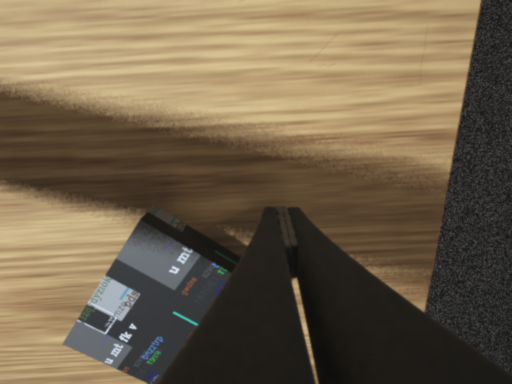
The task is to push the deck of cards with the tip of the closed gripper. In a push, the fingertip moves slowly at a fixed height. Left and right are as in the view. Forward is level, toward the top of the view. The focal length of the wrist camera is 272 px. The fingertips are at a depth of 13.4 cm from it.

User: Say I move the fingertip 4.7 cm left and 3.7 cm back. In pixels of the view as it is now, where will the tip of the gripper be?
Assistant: (192, 282)

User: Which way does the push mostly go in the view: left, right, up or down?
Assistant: left

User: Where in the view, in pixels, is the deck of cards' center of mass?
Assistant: (160, 304)

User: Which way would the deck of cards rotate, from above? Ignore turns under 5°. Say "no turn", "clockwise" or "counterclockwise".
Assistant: no turn

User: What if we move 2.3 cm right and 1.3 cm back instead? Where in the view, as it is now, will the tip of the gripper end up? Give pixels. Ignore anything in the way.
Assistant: (326, 243)
